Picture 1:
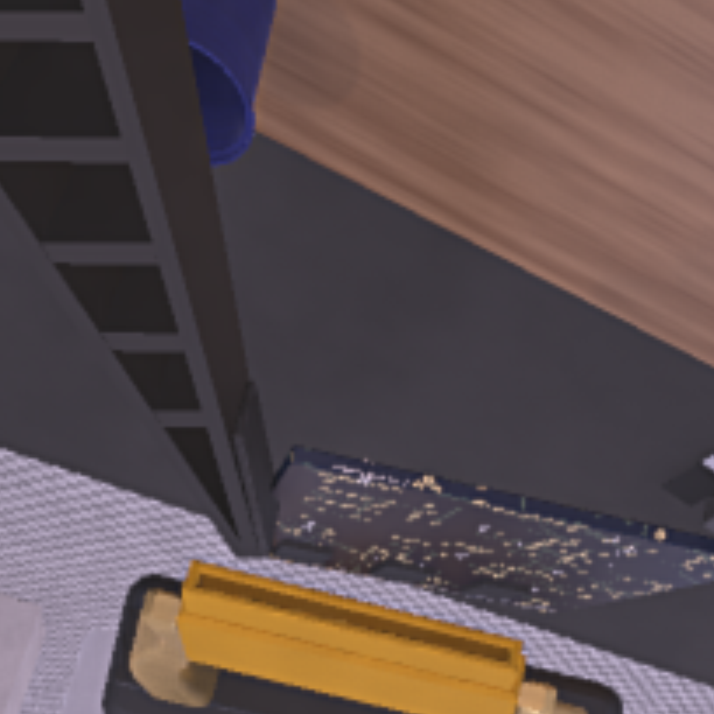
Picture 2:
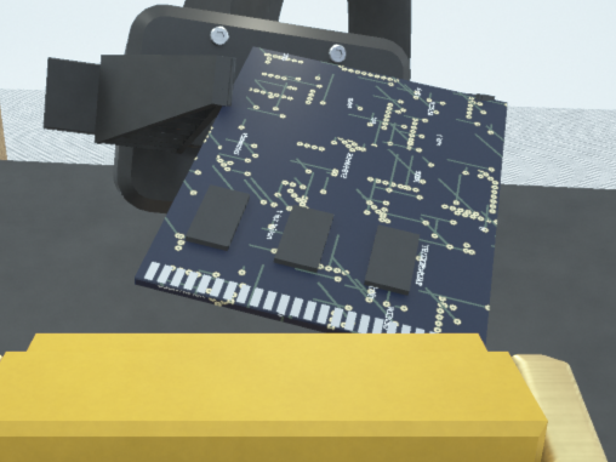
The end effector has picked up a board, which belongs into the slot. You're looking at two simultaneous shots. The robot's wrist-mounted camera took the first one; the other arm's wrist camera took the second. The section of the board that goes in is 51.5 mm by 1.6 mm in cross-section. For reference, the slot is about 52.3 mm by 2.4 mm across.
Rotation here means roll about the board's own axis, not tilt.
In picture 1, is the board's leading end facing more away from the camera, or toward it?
Away
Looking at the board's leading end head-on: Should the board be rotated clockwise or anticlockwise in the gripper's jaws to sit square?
Clockwise
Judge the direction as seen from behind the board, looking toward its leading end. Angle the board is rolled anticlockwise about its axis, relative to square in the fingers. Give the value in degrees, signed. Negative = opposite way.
-7.2
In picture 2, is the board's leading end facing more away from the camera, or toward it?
Toward
